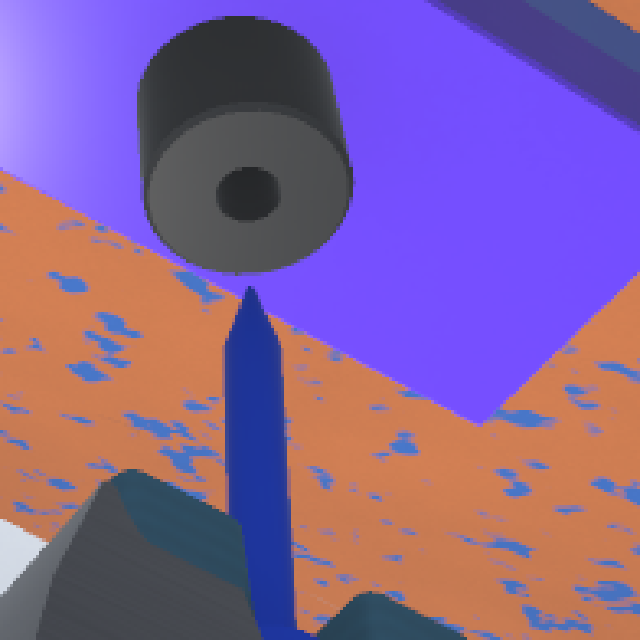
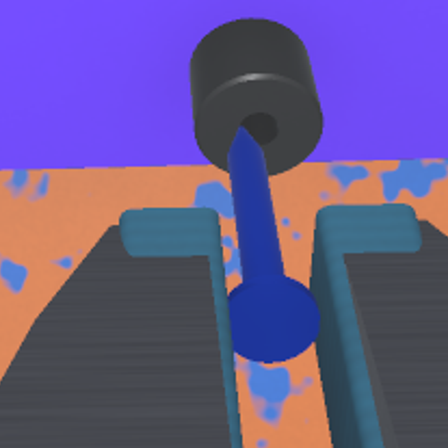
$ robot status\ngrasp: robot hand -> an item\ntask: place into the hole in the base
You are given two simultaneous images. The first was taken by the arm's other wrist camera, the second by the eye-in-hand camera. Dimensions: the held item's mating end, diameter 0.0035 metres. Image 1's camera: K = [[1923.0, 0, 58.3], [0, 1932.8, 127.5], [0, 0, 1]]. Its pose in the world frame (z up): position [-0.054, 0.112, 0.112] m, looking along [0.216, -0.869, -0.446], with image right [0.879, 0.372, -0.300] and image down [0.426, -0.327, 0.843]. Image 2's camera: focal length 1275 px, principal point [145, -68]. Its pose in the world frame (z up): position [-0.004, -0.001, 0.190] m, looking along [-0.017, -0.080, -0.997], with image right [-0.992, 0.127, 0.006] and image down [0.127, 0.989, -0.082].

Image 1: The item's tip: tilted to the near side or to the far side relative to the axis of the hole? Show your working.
If it were straight, the item would be seen about 39° from end-on
It's seen about 44° from end-on
Its back end leans 44 - 39 = 5° to the far side, so its tip points to the near side
Answer: Near side
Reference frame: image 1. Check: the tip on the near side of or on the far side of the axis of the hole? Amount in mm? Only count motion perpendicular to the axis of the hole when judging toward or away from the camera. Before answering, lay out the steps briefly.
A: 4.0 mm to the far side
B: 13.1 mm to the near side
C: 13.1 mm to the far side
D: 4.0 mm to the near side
Image 1: tip at [250, 289], hole at [248, 194]
Image 2: tip at [241, 128], hole at [259, 129]
Let g be the gap along the axis, d the offset away from image 1's camera, and s the offset to the right in image 1
s ≈ -0.7 mm
In image 1 it looks 5.8 mm out along the axis: 0.59 g + 0.81 d = 5.8
In image 2 it looks -0.3 mm out along the axis: 0.61 g - 0.65 d + 0.44 s = -0.3
Solving: g = 4.3 mm, d = 4.0 mm
Answer: A
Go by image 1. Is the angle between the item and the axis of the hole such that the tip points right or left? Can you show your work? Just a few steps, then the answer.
Tip at [250, 289]
20 mm back along its center line: [259, 545]
If it were straight, that would be at [281, 521]
The difference has a component of 25.2 px left
At about 18.56 px/mm, that's 25.2 / 18.56 = 1.4 mm
Its back end leans asin(1.4 / 20) = 4° that way, so its tip points right
Answer: Right
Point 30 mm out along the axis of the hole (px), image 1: [298, 543]
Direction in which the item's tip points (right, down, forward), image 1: [0.05, -0.63, 0.78]
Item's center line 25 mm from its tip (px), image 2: [265, 290]
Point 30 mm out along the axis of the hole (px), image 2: [294, 353]
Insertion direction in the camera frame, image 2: [-0.02, -0.48, 0.88]
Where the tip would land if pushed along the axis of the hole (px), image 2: [237, 102]
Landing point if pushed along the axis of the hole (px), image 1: [244, 247]
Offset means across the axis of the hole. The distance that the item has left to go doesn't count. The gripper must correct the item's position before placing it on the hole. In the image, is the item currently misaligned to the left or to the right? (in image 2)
To the left
